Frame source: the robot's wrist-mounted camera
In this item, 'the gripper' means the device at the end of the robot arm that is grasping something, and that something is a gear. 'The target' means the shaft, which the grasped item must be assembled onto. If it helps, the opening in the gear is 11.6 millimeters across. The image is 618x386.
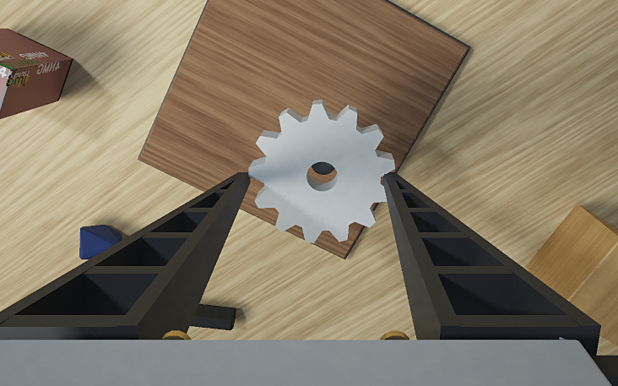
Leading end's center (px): [322, 168]
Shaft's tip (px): [323, 162]
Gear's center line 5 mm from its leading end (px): [322, 172]
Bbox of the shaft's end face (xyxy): [310, 150, 336, 174]
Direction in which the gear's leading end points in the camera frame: [0.00, -0.27, 0.96]
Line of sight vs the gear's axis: 18°
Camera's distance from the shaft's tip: 20.2 cm
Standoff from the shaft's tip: 9.6 mm
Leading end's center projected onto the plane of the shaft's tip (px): [323, 161]
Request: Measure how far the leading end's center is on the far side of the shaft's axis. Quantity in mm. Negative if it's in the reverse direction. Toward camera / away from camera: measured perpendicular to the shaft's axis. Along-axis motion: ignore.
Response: -0.3
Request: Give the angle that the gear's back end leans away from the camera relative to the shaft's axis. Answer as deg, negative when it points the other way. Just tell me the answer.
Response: 0
